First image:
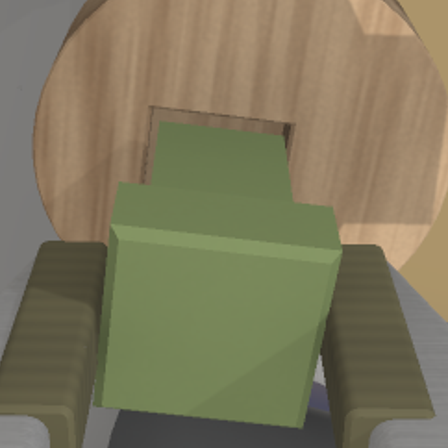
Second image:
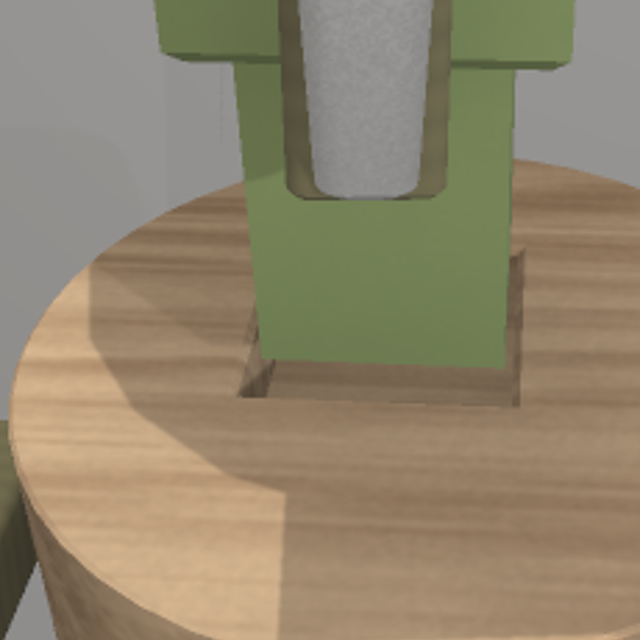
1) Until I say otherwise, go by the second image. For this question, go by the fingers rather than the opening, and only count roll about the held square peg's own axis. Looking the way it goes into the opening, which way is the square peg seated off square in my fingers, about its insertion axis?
Clockwise

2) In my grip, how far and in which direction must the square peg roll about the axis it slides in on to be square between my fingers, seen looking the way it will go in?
6.9° counterclockwise
